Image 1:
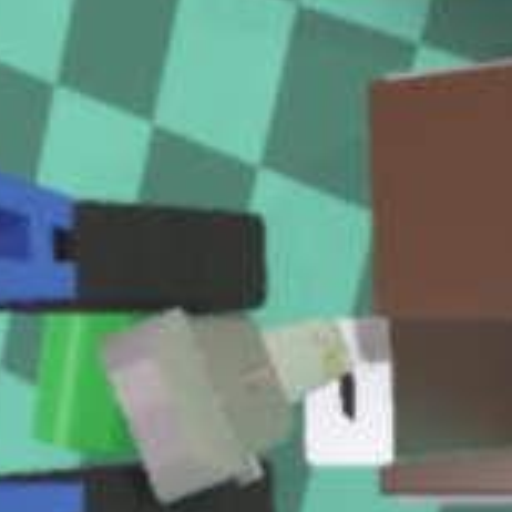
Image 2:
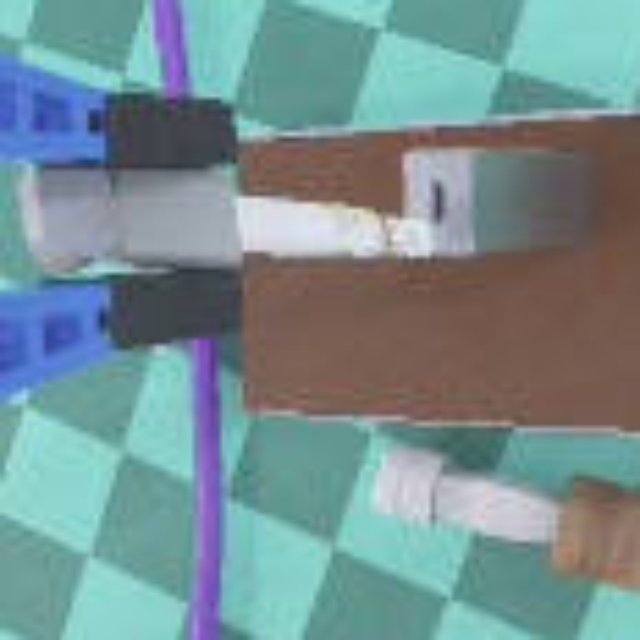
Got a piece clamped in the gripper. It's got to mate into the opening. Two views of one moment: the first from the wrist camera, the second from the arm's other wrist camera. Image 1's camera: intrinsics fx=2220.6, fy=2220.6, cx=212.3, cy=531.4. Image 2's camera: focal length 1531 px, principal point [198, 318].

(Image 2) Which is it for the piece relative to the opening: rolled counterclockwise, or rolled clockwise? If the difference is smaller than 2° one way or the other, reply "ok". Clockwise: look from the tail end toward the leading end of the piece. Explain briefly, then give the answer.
Across its leading end, its midline runs from [424, 218] to [432, 255]
Matched to the opening, that would run from [429, 217] to [427, 256]
So it's rolled about 18° counterclockwise
=> Counterclockwise

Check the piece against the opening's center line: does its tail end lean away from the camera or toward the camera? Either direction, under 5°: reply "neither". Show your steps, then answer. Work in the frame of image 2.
Leading end at [428, 237]
50 mm back along its center line: [114, 214]
If it were straight, that would be at [217, 251]
The difference has a component of 115.6 px away from the camera
At about 7.39 px/mm, that's 115.6 / 7.39 = 15.6 mm
Its tail end leans asin(15.6 / 50) = 18° that way, so its leading end points toward the camera
=> Away

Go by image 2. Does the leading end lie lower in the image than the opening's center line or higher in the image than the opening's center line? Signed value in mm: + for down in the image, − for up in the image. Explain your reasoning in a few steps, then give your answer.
Leading end at [428, 237], opening at [438, 202]
Gap along the axis ≈ 1.8 mm
Pushed straight in, it lands at [434, 236]
Its miss has a component of 33.7 px down in the image
Scale that way ≈ 7.45 px/mm
Offset = 33.7 / 7.45 = 4.5 mm
=> 4.5

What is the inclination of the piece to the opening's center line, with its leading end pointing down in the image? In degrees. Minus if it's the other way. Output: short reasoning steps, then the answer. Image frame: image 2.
Leading end at [428, 237]
50 mm back along its center line: [114, 214]
If it were straight, that would be at [217, 251]
The difference has a component of 41.6 px up in the image
At about 9.07 px/mm, that's 41.6 / 9.07 = 4.6 mm
Its tail end leans asin(4.6 / 50) = 5° that way, so its leading end points down in the image
=> 5
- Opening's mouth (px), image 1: [347, 391]
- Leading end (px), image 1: [341, 344]
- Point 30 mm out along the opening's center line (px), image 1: [167, 399]
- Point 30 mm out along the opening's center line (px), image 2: [325, 205]
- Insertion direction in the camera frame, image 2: [0.57, -0.07, 0.82]
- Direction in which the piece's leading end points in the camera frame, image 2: [0.80, 0.02, 0.60]
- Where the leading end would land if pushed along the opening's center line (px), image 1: [351, 344]

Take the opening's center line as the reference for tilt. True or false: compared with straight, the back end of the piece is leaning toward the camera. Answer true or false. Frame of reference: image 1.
true

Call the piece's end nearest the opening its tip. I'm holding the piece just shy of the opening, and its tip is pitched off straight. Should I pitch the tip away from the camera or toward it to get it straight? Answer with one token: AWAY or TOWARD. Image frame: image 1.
TOWARD
